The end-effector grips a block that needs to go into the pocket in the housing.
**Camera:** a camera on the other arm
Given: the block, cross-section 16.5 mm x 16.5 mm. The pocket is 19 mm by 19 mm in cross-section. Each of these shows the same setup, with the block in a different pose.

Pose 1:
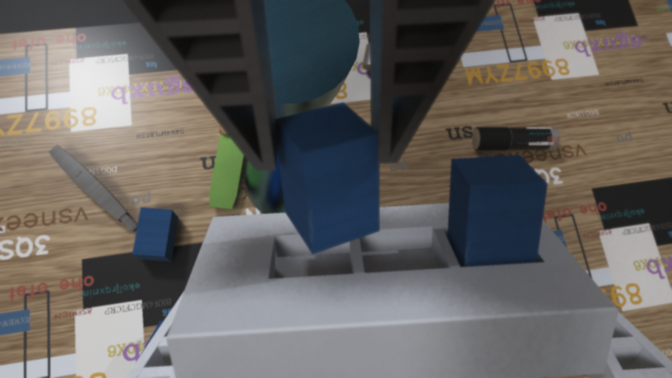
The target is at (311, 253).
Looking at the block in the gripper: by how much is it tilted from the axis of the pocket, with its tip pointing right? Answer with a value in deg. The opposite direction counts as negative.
1
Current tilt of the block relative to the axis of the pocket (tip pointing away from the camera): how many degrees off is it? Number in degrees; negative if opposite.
10
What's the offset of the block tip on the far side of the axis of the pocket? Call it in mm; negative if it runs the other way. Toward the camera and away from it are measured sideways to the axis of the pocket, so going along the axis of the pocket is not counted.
0.2
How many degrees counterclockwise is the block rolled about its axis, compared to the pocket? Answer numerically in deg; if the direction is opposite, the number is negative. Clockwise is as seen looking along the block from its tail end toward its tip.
23
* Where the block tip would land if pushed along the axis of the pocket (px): (332, 251)
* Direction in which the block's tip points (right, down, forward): [0.04, 0.82, 0.58]

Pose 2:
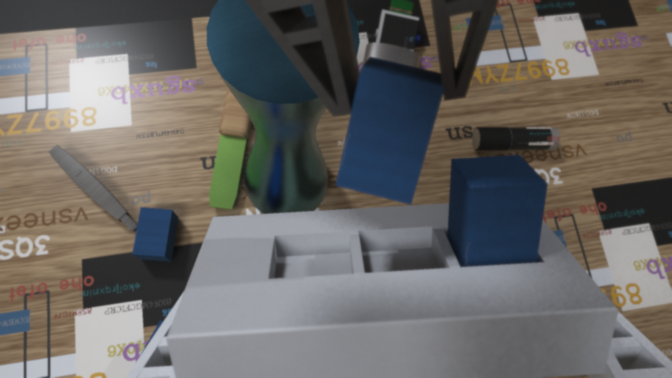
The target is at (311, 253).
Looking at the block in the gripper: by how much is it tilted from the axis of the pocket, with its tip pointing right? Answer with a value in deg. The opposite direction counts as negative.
-14
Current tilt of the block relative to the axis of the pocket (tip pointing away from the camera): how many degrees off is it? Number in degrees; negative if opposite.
-1
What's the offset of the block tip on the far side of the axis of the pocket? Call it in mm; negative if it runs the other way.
0.8
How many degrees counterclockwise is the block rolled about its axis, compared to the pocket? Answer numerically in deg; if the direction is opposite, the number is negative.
-12
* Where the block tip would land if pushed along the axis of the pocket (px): (377, 248)
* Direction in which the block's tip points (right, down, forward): [-0.20, 0.90, 0.40]

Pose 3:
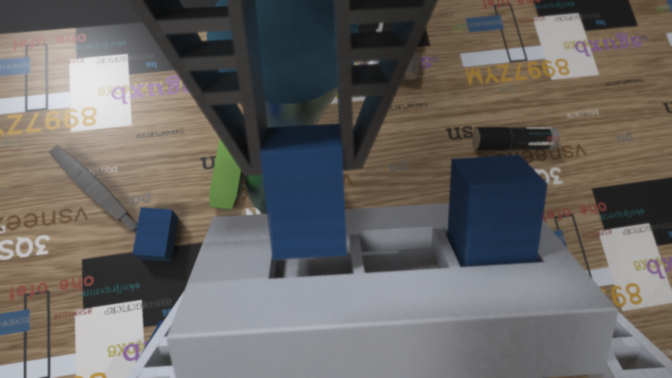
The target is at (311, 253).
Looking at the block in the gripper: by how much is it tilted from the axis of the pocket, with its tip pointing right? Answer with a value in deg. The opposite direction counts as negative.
0
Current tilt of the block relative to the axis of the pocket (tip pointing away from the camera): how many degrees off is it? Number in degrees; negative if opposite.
0
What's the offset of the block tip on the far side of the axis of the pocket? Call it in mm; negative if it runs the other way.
0.0
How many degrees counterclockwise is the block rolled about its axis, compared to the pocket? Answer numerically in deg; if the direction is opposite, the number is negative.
0
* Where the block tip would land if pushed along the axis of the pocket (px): (311, 253)
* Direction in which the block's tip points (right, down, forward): [0.05, 0.90, 0.43]

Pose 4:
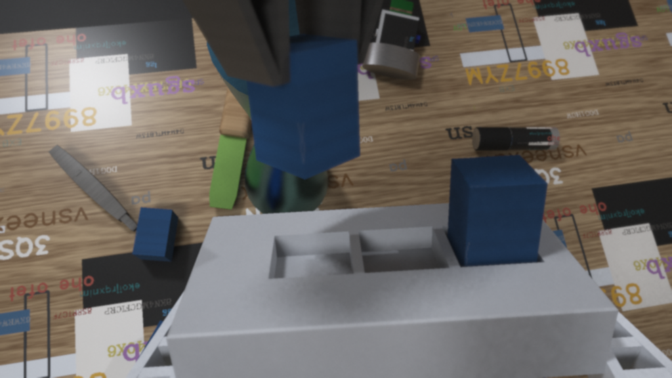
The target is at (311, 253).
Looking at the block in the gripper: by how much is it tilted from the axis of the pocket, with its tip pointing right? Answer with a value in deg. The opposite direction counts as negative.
0
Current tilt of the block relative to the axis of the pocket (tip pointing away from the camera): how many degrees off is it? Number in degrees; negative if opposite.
0
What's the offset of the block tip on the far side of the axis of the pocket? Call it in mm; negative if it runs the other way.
2.4
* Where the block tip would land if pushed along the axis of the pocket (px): (315, 247)
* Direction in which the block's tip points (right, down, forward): [0.05, 0.90, 0.43]

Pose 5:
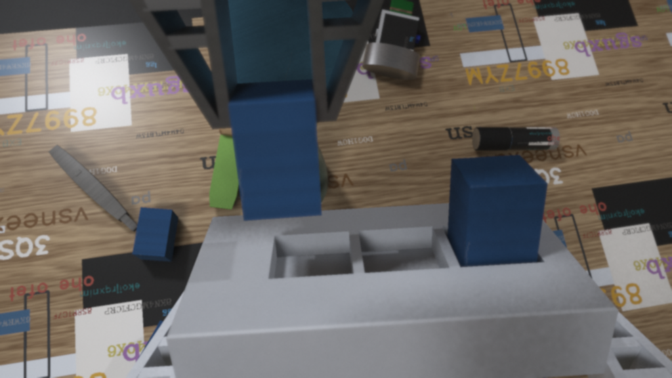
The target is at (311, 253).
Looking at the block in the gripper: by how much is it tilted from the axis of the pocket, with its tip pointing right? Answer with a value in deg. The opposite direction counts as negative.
0
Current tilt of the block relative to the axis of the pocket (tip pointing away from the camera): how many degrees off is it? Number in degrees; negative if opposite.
1
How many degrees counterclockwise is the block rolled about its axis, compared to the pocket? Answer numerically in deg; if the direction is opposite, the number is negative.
2
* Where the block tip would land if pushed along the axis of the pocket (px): (289, 255)
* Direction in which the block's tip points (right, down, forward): [0.04, 0.90, 0.44]

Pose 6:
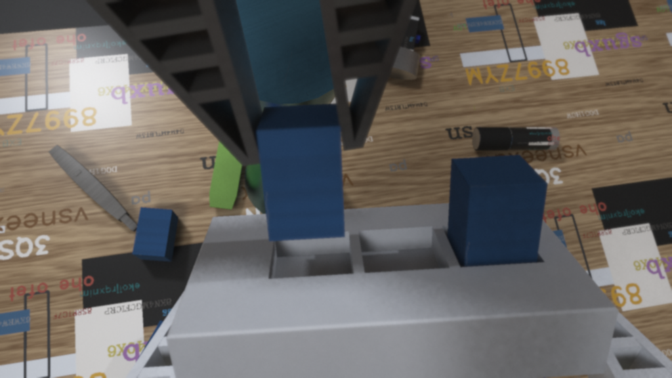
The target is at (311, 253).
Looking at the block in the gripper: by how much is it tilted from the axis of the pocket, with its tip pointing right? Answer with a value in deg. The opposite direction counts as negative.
0
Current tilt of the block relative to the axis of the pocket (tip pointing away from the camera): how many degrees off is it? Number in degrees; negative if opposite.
0
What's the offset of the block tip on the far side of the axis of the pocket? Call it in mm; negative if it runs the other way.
0.1
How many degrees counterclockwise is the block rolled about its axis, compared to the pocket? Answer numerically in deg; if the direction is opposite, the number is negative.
0
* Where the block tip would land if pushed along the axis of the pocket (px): (310, 253)
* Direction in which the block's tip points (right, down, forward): [0.04, 0.90, 0.43]

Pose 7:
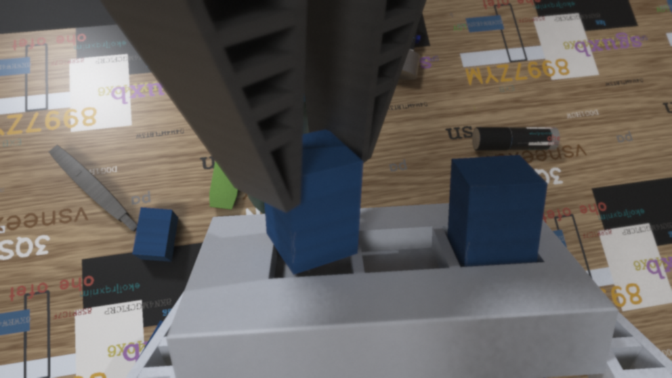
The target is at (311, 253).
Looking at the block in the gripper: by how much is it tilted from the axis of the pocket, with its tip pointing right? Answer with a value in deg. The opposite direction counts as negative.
-3
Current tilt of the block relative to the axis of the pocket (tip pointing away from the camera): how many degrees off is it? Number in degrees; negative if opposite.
9
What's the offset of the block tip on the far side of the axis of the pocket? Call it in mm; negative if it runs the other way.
2.1
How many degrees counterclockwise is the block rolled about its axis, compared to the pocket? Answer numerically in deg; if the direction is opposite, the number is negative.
25
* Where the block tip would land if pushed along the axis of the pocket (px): (311, 248)
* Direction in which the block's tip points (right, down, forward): [-0.03, 0.83, 0.55]

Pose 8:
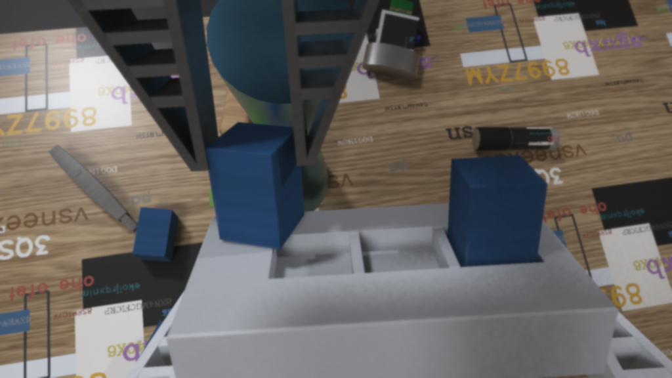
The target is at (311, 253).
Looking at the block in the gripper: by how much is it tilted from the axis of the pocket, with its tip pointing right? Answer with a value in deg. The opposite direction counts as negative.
0
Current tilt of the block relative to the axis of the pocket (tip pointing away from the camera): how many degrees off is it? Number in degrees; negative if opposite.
4
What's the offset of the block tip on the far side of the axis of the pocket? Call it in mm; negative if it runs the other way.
13.9
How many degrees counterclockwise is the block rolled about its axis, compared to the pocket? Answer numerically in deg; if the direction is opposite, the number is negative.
-20
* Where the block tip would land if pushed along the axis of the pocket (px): (264, 230)
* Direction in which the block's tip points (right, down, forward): [0.03, 0.87, 0.49]
